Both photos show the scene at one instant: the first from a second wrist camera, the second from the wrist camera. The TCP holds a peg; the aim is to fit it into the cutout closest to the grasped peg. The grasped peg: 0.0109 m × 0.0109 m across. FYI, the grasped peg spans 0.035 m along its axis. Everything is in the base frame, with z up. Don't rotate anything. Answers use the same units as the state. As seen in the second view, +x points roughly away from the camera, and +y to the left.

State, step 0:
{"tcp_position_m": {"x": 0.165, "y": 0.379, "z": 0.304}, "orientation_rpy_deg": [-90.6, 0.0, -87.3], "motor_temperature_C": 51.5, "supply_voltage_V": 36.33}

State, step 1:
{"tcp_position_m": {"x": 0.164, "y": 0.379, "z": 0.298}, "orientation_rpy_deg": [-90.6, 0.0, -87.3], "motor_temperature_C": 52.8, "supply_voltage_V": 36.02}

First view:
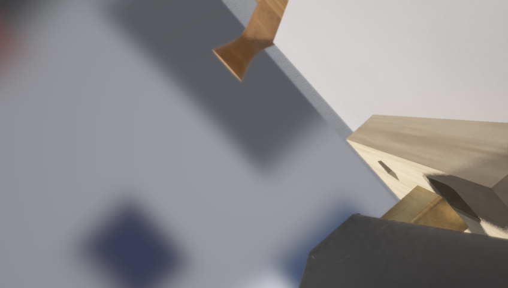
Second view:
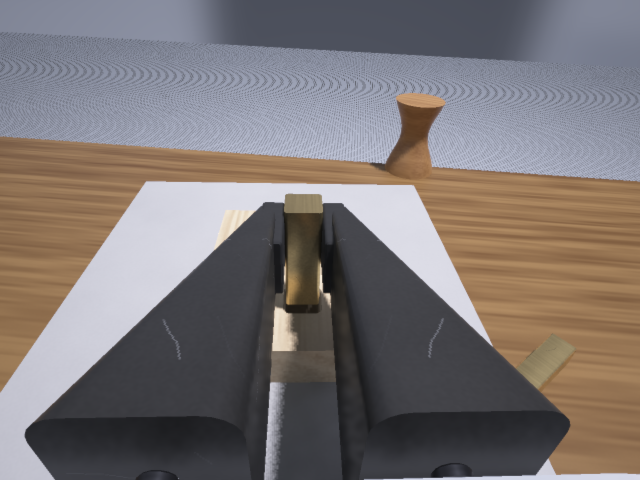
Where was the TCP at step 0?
{"x": 0.165, "y": 0.379, "z": 0.304}
